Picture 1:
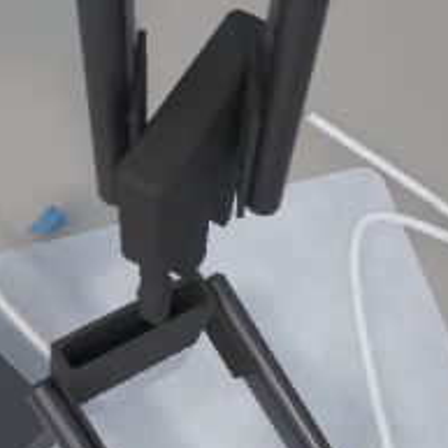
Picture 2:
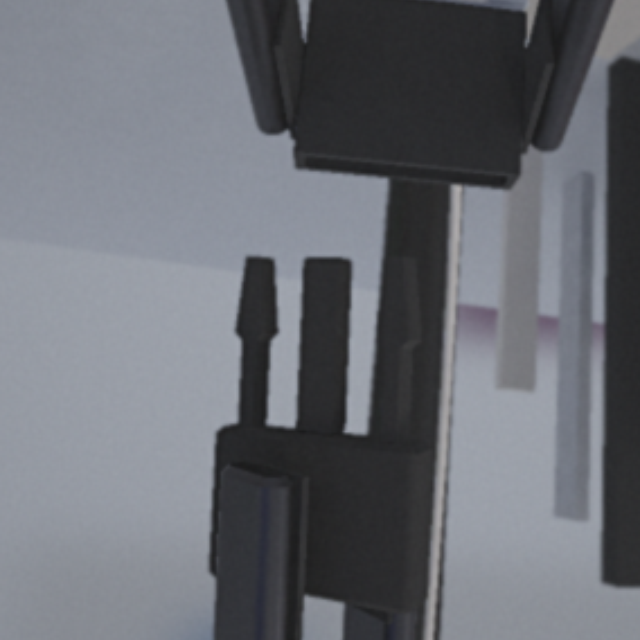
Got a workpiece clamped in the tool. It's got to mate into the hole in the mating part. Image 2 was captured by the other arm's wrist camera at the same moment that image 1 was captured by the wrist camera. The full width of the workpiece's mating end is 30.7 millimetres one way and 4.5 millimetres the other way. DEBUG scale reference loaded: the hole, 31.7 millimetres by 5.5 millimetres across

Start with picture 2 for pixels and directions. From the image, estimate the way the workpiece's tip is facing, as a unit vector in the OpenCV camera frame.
[0.03, -1.00, 0.08]

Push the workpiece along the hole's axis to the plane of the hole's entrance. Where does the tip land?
(336, 168)

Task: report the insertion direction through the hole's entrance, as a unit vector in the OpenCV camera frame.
[0.07, -0.97, 0.23]

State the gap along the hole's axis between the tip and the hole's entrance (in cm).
1.42 cm

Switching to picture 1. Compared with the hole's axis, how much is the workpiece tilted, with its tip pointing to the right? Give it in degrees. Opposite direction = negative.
8.2

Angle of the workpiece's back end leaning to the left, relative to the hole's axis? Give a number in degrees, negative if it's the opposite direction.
8.2

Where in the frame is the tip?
(187, 265)

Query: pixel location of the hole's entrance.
(136, 322)

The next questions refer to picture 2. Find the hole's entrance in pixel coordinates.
(406, 171)

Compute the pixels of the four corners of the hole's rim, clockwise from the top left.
(303, 155), (510, 176), (502, 187), (304, 167)

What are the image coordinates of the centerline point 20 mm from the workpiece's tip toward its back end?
(322, 389)

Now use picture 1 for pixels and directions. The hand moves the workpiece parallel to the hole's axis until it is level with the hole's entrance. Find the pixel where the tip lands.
(176, 291)

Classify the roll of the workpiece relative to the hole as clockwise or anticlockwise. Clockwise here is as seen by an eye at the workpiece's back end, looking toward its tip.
Anticlockwise

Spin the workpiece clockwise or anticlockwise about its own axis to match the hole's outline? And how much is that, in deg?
Clockwise, 29.4°

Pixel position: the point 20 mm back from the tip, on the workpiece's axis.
(191, 208)

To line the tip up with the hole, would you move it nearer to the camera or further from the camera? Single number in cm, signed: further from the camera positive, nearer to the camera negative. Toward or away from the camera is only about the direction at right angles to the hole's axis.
-0.93

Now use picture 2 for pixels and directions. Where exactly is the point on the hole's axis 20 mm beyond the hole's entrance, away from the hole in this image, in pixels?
(396, 298)

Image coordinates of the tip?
(328, 257)

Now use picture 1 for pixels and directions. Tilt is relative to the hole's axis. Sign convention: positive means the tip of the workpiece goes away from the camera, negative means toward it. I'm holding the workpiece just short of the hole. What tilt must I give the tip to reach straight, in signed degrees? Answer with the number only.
3.5

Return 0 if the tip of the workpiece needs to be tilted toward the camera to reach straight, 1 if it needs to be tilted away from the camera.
1

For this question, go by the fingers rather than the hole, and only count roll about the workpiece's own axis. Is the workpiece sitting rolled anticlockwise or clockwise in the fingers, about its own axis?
Clockwise

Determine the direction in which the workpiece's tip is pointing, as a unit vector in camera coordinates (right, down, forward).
[-0.06, 0.41, 0.91]

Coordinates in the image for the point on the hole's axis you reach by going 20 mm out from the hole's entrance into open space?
(146, 286)

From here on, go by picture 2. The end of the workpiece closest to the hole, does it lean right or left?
It leans left.

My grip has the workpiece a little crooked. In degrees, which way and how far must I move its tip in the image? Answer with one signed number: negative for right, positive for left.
-2.7°

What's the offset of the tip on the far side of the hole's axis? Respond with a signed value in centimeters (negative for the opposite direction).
0.17

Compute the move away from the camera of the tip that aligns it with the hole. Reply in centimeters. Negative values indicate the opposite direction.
-0.17
